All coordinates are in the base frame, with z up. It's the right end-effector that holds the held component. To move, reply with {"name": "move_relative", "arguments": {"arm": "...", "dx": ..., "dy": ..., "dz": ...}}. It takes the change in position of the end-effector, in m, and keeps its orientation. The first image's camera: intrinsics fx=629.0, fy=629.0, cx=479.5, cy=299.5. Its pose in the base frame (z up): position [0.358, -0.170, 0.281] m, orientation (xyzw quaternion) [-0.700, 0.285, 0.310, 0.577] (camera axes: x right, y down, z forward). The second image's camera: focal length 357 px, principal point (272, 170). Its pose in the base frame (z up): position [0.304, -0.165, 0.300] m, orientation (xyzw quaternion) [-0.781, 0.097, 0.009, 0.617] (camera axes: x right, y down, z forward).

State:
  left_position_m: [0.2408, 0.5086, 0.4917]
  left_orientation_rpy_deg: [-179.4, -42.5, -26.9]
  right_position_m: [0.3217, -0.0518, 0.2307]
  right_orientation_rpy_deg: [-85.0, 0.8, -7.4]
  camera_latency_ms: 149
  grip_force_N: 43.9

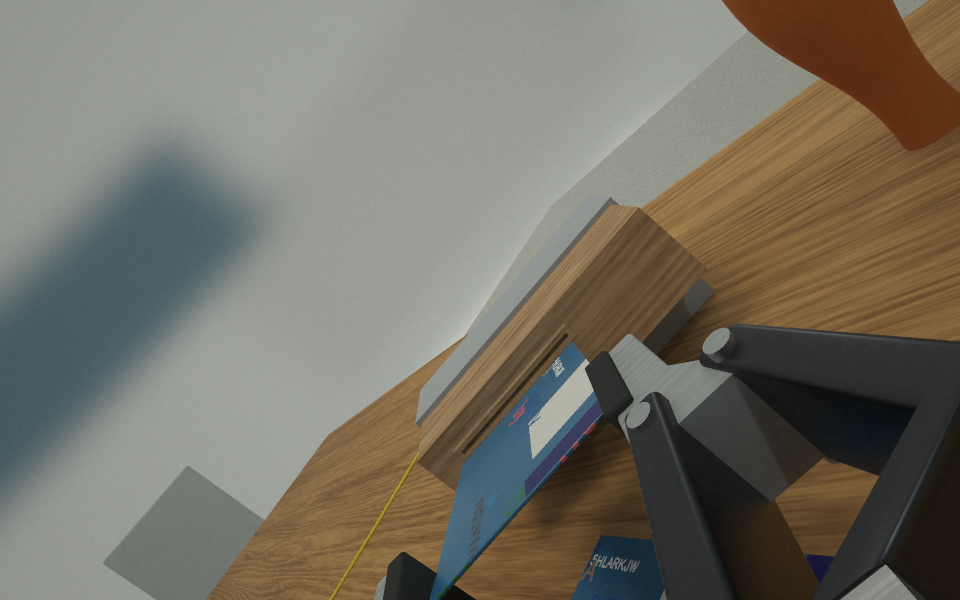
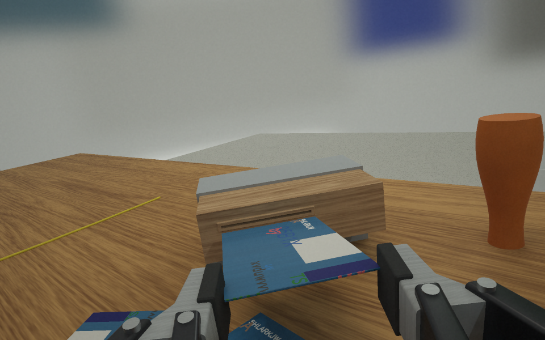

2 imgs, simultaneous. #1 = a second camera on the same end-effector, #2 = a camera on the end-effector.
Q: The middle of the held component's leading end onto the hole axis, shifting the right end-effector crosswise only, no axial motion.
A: {"name": "move_relative", "arguments": {"arm": "right", "dx": -0.0001, "dy": 0.0000, "dz": 0.0001}}

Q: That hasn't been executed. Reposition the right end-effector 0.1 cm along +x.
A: {"name": "move_relative", "arguments": {"arm": "right", "dx": 0.0010, "dy": 0.0000, "dz": 0.0000}}
